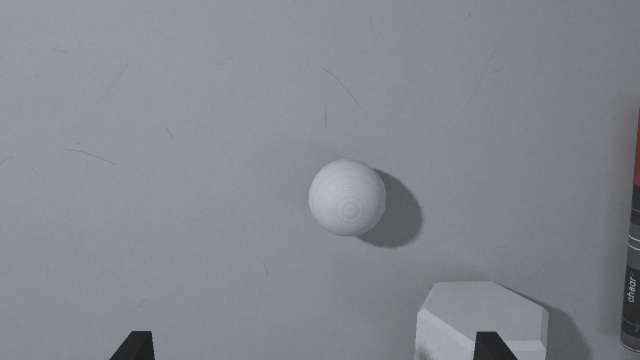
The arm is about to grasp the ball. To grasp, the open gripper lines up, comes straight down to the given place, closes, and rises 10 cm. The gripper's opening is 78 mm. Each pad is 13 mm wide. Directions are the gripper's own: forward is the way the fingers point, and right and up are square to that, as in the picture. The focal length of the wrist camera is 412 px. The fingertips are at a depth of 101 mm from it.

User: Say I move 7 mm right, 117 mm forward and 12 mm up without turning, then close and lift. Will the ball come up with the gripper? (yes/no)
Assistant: yes

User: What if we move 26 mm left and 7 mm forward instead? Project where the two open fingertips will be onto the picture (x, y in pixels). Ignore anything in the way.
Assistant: (61, 336) and (363, 337)
